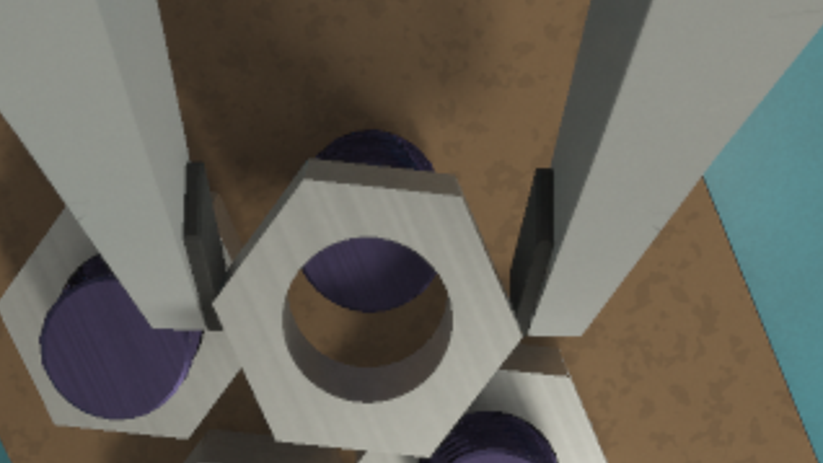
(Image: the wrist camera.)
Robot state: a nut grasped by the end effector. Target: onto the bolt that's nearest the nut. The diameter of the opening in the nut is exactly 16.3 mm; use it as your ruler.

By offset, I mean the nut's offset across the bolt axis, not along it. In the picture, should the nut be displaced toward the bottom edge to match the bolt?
No
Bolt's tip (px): (370, 239)
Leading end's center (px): (367, 290)
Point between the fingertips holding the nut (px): (367, 300)
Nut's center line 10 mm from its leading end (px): (367, 312)
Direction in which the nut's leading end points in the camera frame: [0.01, -0.23, 0.97]
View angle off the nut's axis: 12°
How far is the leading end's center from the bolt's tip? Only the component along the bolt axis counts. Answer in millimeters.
Hard to tell when looking along the axis: about 0 to 18 mm. A side view would help.
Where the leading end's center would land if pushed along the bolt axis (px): (367, 290)
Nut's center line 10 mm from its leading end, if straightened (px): (367, 312)
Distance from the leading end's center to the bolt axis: 5.2 mm
